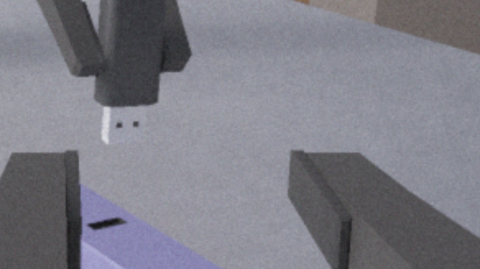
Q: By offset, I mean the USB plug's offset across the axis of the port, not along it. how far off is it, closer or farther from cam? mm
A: closer, 5 mm

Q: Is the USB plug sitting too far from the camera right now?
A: No

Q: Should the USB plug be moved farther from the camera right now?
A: Yes

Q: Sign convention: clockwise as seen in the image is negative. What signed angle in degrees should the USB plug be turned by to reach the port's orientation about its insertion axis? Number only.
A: 12

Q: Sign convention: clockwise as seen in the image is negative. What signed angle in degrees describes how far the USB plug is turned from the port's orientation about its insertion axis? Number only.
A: -12

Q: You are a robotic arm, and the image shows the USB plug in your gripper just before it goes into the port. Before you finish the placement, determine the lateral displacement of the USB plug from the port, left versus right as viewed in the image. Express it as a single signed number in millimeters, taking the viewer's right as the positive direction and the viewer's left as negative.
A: +3 mm

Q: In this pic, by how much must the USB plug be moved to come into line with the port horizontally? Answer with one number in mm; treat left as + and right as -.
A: +3 mm
